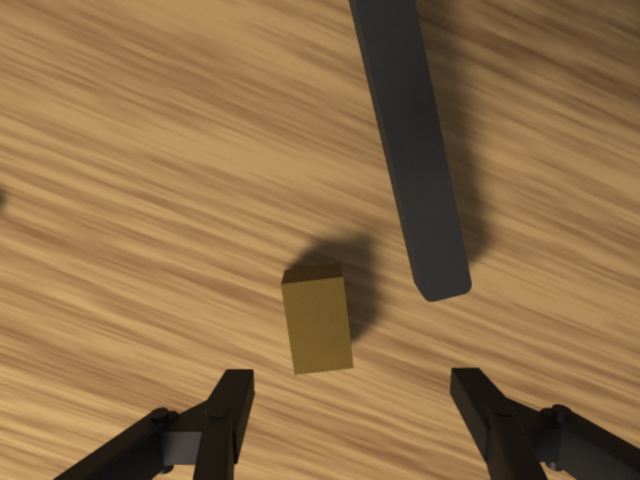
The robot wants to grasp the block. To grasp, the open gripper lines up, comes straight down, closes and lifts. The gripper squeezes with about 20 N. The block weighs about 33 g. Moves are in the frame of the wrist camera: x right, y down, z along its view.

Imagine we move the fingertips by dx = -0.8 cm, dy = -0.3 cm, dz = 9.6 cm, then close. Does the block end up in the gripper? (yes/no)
yes

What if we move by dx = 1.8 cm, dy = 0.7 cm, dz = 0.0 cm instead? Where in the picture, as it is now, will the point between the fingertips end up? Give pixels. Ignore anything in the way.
[407, 402]

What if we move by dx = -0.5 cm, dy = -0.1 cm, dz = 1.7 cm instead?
[335, 363]

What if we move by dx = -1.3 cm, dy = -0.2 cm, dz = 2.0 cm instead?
[313, 358]

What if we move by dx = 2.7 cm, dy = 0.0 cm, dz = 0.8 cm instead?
[430, 374]

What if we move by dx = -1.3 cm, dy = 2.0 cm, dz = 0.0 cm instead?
[313, 445]

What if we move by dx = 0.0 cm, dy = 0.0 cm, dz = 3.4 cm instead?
[345, 354]
